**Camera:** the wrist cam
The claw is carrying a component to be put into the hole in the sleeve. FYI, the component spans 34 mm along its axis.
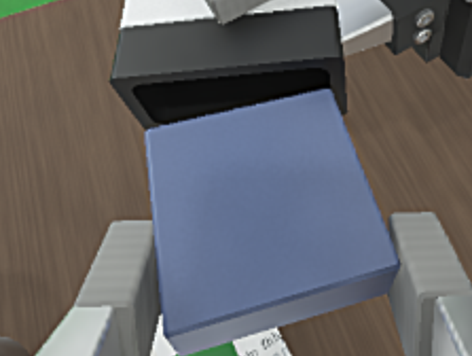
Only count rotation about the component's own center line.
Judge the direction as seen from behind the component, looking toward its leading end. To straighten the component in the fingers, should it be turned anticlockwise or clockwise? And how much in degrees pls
1° clockwise
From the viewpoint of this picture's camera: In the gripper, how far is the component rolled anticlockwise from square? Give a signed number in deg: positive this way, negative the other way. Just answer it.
+1
